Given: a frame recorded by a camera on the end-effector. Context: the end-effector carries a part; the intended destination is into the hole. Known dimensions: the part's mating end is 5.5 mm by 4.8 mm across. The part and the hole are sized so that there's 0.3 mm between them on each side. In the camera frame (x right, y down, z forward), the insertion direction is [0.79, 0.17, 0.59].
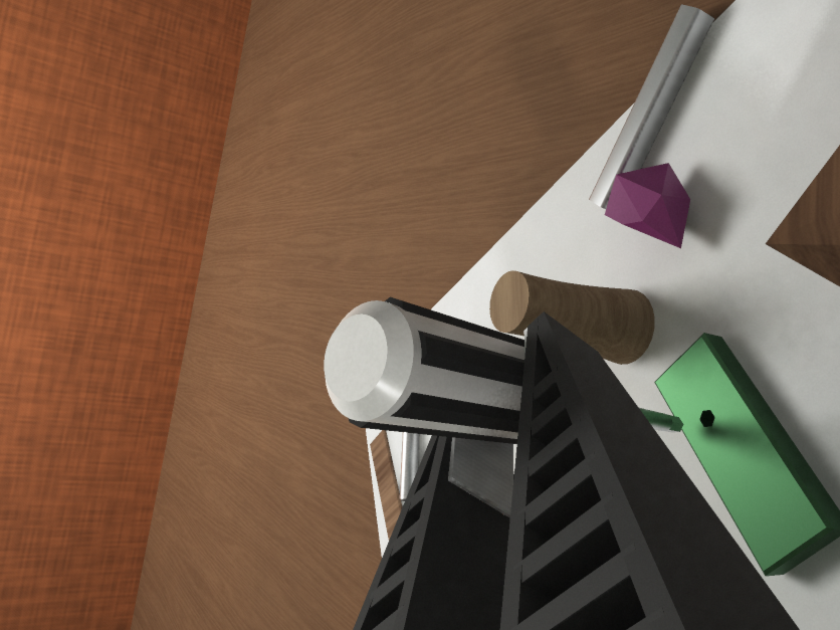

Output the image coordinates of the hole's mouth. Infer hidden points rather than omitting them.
[707, 418]
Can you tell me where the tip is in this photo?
[676, 424]
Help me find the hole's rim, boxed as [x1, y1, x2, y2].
[699, 409, 714, 427]
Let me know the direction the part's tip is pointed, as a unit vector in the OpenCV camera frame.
[0.56, 0.22, 0.80]
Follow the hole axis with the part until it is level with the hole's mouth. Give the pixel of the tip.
[689, 426]
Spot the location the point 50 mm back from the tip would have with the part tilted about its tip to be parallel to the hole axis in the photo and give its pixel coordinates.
[562, 412]
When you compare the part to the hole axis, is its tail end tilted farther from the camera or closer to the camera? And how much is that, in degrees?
Closer, 18°
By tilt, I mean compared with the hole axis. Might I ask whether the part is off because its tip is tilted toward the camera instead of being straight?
No
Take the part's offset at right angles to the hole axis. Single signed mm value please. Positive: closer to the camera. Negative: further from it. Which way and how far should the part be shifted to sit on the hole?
7
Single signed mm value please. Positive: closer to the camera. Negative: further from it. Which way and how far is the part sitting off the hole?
-7
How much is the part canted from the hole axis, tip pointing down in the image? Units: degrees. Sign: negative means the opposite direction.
2
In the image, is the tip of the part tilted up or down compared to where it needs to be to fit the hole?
down
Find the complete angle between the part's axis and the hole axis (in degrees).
18°
